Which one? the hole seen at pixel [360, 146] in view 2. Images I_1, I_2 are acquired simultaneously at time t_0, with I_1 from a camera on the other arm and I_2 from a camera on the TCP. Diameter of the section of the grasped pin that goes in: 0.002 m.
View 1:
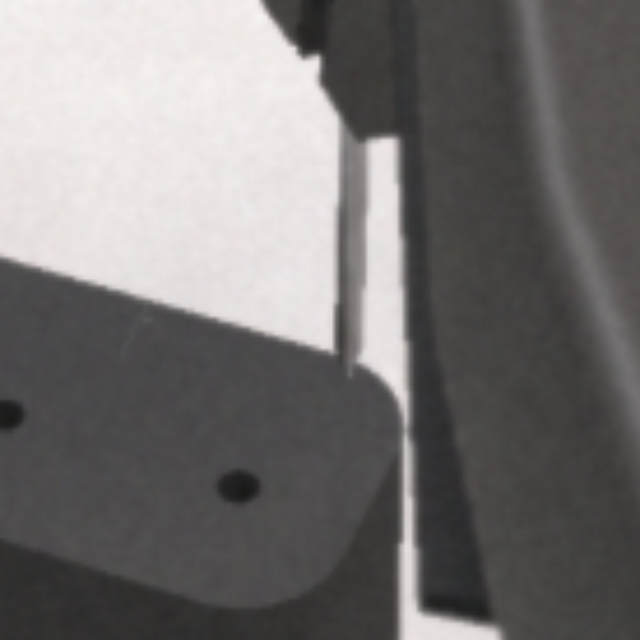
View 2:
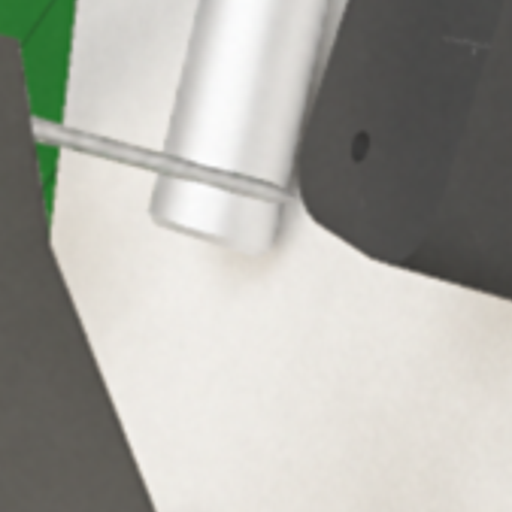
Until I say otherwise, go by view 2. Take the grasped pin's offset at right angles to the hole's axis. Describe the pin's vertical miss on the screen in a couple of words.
Too far down
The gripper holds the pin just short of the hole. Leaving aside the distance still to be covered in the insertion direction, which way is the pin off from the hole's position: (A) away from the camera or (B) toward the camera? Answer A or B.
B
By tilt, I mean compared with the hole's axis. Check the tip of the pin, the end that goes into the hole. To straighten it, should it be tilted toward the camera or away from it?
Away from it
